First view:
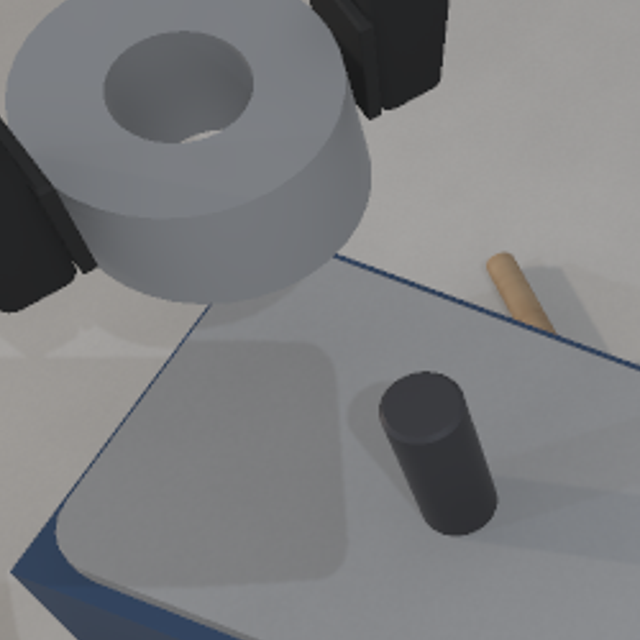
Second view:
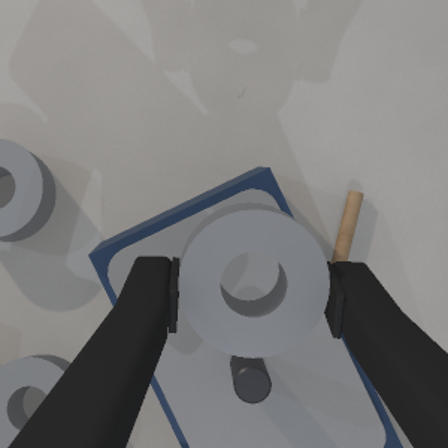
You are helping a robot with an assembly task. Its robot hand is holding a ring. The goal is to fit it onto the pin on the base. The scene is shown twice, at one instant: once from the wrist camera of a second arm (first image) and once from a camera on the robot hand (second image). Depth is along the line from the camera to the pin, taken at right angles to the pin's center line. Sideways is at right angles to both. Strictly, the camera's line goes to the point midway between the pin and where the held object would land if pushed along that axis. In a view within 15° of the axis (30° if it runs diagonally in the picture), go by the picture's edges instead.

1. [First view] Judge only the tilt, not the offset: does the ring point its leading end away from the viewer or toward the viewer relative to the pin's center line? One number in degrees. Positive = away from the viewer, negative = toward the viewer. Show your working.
Leading end at (221, 181)
10 mm back along its center line: (196, 124)
If it were straight, that would be at (191, 120)
The difference has a component of 5.7 px toward the viewer
At about 7.57 px/mm, that's 5.7 / 7.57 = 0.8 mm
Its rear end leans asin(0.8 / 10) = 5° that way, so its leading end points away from the viewer
Answer: 5
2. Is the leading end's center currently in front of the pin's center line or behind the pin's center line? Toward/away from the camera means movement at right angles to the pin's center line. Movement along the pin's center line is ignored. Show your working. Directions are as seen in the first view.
The first view: leading end at (221, 181), pin at (421, 404)
The second view: leading end at (248, 270), pin at (252, 385)
Let g be the gap along the axis, d the offset away from the first view's camera, and s the offset to the right in the first view
s ≈ -9.4 mm
In the first view it looks 29.6 mm out along the axis: 0.53 g + 0.85 d + 0.04 s = 29.6
In the second view it looks -24.8 mm out along the axis: 0.25 g - 0.84 d + 0.48 s = -24.8
Solving: g = 12.1 mm, d = 27.7 mm
Answer: Behind
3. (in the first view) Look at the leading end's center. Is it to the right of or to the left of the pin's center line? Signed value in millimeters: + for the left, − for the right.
9.4
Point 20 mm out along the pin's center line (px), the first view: (381, 304)
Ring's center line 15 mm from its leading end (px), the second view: (253, 283)
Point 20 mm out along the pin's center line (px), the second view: (258, 407)
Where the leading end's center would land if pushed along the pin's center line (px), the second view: (245, 265)
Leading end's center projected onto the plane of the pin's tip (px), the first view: (254, 248)
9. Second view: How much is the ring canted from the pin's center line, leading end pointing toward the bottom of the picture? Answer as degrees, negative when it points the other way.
-5
